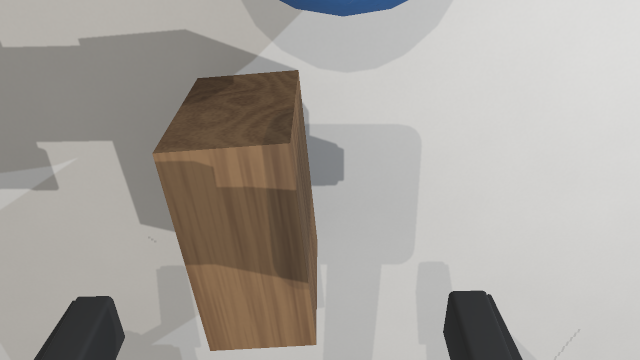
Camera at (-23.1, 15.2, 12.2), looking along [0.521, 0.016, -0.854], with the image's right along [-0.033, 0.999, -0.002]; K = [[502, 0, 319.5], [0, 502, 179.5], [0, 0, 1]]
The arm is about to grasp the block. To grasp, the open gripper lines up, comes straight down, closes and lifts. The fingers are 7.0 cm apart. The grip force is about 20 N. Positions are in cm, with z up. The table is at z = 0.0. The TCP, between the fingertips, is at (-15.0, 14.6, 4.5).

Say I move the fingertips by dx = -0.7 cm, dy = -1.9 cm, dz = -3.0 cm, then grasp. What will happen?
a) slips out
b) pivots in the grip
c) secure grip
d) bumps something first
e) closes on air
c
